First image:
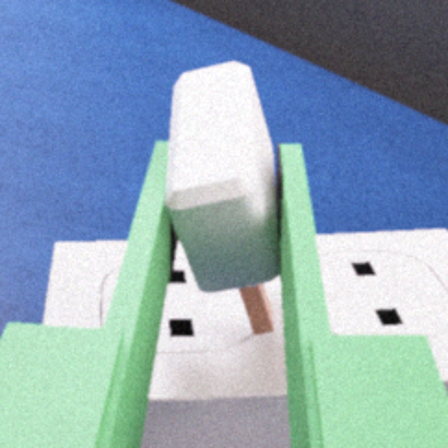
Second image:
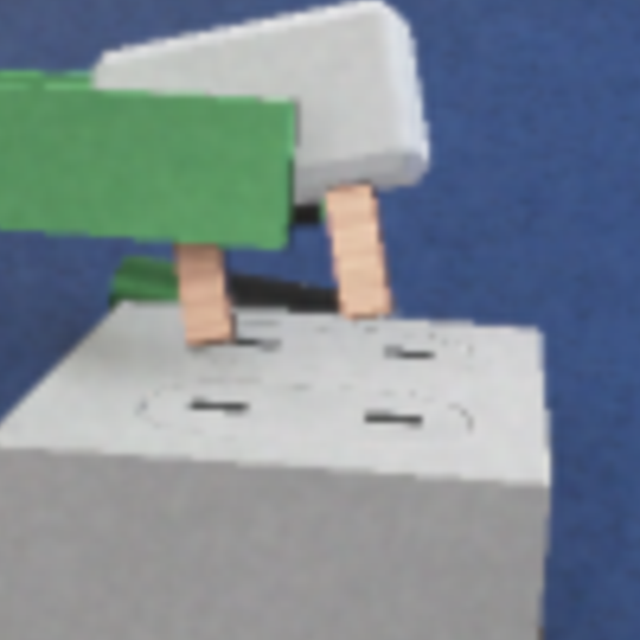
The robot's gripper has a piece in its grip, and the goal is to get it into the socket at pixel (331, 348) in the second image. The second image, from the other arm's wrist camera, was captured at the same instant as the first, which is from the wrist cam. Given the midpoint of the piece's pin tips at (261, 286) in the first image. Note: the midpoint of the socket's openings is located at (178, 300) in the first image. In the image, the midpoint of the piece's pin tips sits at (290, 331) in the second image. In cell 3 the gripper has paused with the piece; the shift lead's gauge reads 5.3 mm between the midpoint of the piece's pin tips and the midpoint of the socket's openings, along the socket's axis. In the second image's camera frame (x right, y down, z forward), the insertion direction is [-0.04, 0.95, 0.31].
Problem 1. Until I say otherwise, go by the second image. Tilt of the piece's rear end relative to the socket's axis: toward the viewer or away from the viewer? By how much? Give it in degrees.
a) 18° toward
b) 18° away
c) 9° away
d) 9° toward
b
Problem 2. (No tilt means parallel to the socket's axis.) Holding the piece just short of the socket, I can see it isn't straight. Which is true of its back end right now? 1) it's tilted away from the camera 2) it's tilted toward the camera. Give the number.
1
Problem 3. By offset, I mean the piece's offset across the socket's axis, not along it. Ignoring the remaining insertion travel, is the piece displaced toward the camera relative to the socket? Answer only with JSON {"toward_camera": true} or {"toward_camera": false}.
{"toward_camera": true}
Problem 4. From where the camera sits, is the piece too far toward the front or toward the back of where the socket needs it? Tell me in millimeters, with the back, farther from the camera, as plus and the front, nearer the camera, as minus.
-16.8 mm
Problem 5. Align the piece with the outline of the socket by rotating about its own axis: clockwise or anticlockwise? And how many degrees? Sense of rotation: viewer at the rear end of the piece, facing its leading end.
8° anticlockwise
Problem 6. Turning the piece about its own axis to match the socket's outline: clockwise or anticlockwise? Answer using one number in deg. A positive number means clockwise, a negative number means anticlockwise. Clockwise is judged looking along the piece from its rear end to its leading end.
-8
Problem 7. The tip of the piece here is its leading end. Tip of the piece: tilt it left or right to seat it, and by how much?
Left by 11°
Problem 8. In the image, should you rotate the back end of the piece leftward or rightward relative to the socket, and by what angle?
Rightward, 11°
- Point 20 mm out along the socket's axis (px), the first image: (177, 215)
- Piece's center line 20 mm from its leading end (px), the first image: (238, 213)
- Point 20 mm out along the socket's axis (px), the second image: (339, 210)
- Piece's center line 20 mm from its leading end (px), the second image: (270, 188)
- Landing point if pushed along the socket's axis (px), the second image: (288, 369)
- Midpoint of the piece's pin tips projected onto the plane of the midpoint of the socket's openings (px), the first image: (261, 308)
